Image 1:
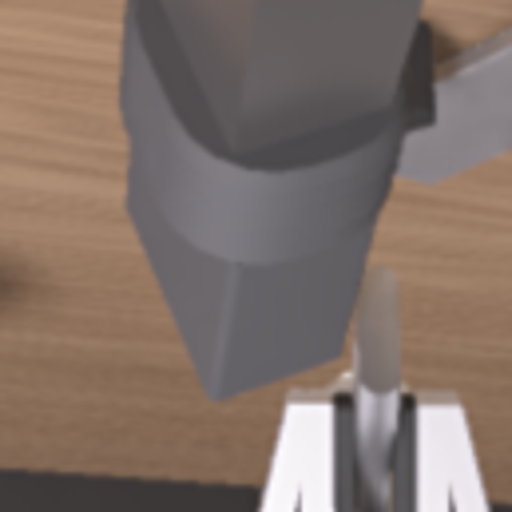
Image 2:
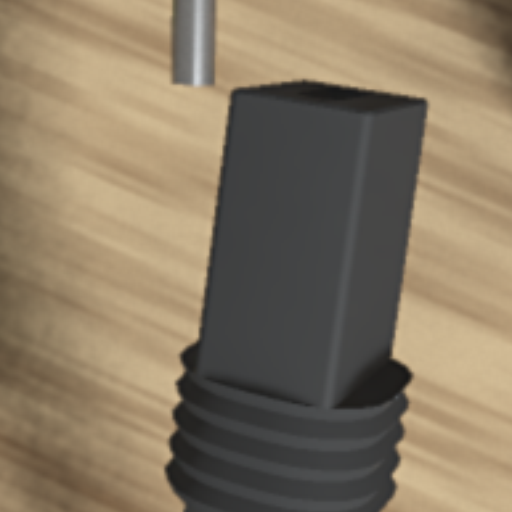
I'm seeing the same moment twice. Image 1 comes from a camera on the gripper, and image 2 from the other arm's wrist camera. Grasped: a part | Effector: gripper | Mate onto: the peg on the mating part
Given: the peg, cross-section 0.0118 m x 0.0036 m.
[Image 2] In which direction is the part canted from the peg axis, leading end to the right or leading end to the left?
right
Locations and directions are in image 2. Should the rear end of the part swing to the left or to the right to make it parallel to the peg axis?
right
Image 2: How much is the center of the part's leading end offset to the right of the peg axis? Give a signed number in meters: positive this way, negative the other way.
0.0123
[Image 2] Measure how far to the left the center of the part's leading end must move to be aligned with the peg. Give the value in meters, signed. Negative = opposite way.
0.0123
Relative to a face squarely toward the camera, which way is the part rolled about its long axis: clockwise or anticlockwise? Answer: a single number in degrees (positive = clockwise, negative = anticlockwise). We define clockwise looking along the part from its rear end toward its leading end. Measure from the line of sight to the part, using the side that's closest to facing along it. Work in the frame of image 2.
-16
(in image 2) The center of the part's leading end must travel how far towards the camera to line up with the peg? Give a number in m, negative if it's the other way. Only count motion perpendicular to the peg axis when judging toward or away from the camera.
0.0052
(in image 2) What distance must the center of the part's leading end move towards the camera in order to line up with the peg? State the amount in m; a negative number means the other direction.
0.0052
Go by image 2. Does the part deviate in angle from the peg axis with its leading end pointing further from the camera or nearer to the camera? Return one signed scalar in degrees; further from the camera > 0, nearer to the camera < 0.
-3
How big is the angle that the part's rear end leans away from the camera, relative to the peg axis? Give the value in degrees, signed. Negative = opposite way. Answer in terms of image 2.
3
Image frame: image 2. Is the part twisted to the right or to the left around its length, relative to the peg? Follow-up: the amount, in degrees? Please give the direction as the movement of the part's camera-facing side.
left, 23°
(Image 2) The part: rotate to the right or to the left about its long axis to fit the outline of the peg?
right
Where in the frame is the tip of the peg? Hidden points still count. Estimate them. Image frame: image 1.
(378, 329)
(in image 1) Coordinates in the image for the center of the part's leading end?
(231, 278)
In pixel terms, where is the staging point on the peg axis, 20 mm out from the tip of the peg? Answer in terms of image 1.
(386, 226)
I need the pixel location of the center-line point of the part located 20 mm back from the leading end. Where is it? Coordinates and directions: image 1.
(250, 160)
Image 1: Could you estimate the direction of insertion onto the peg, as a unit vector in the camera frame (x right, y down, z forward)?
[0.04, 0.54, 0.84]
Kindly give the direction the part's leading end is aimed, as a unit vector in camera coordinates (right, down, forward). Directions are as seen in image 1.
[-0.07, 0.58, 0.81]
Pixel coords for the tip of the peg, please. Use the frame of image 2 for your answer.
(191, 82)
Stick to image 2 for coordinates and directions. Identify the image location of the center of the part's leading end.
(334, 93)
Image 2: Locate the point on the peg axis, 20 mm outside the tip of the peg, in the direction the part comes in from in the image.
(187, 314)
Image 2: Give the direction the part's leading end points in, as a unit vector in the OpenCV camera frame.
[0.12, -0.99, -0.09]
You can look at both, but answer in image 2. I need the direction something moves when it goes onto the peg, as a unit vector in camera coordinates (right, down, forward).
[0.02, -1.00, -0.03]
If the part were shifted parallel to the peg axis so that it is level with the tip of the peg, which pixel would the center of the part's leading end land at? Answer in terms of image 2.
(335, 83)
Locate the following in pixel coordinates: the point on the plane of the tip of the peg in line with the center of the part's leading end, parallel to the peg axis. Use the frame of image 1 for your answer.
(231, 283)
